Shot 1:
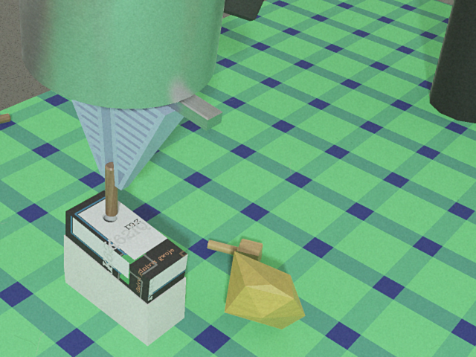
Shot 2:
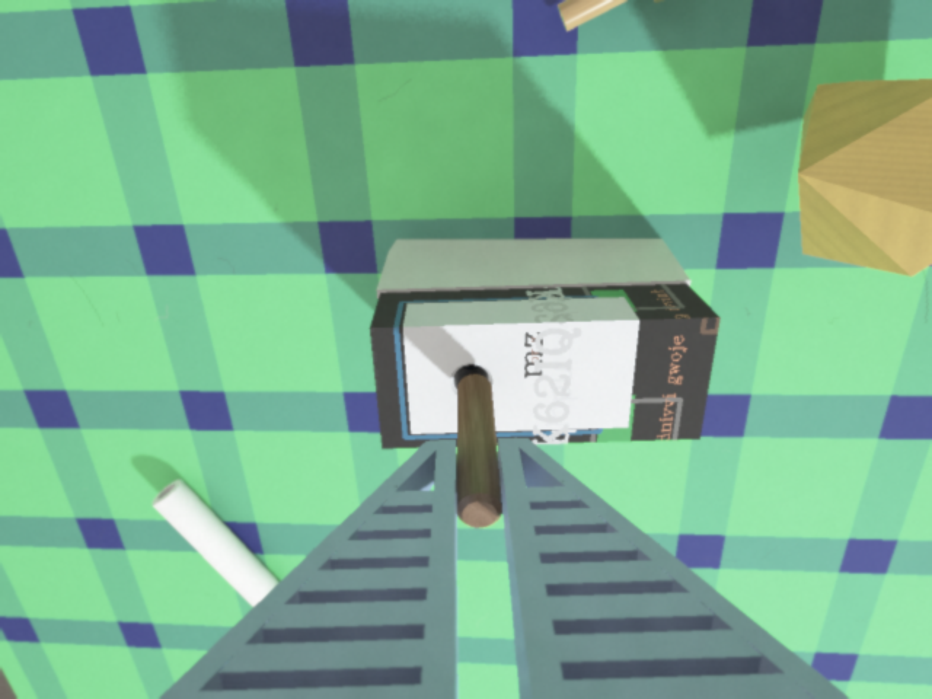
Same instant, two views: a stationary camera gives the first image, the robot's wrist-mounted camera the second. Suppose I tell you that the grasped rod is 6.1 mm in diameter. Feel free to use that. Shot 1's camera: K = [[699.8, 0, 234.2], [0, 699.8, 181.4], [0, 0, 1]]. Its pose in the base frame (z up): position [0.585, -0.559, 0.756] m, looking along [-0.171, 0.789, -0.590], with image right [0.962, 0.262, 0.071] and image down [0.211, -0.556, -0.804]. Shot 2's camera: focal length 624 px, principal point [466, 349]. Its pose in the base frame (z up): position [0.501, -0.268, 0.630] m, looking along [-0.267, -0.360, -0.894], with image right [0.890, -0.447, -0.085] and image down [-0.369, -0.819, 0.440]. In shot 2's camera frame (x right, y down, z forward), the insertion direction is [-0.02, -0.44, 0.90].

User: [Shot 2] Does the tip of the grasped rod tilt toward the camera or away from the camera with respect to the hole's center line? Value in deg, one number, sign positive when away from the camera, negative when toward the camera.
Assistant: -2
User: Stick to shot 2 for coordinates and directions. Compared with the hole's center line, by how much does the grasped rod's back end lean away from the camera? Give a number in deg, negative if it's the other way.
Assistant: +2
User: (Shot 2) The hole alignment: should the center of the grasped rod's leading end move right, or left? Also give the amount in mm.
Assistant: Left, 0.5 mm
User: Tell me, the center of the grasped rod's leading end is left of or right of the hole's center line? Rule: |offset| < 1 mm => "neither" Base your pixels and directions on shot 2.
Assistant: neither
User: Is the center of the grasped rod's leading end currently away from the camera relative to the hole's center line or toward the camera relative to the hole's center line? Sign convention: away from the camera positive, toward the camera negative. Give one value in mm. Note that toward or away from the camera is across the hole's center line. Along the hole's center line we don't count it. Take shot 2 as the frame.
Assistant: -0.3
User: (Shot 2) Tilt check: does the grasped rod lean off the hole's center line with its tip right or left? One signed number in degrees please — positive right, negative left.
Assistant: +1
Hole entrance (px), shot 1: [110, 217]
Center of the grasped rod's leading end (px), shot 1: [111, 213]
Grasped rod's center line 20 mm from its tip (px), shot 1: [111, 183]
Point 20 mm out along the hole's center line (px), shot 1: [111, 186]
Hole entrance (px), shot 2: [471, 381]
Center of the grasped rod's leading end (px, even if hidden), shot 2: [474, 387]
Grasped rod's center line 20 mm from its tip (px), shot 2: [477, 459]
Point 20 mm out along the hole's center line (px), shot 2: [474, 446]
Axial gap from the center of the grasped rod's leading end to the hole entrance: 2.5 mm
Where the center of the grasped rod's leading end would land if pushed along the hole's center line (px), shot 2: [474, 380]
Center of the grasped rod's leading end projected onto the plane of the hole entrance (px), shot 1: [111, 217]
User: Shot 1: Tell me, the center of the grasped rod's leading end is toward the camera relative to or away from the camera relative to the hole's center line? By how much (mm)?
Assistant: Toward, 0.2 mm
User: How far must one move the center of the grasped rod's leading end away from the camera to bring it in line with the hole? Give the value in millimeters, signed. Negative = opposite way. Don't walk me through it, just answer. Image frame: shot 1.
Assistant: +0.2
